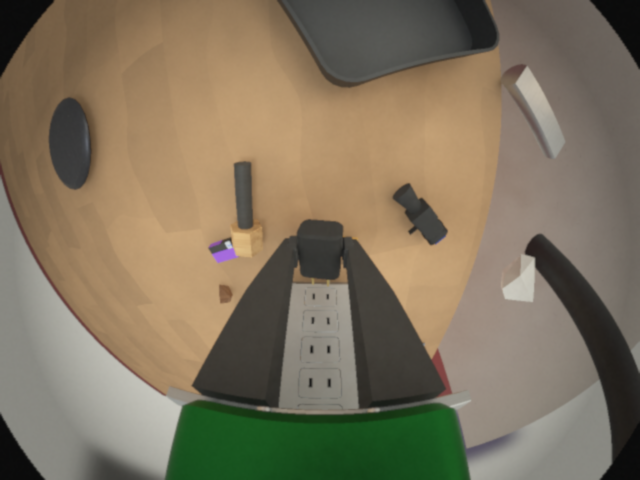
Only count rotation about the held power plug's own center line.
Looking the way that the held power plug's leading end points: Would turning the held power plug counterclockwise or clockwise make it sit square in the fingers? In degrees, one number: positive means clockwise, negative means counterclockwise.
-9

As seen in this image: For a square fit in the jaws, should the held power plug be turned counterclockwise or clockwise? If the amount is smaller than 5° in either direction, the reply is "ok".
Counterclockwise

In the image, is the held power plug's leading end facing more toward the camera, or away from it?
Away
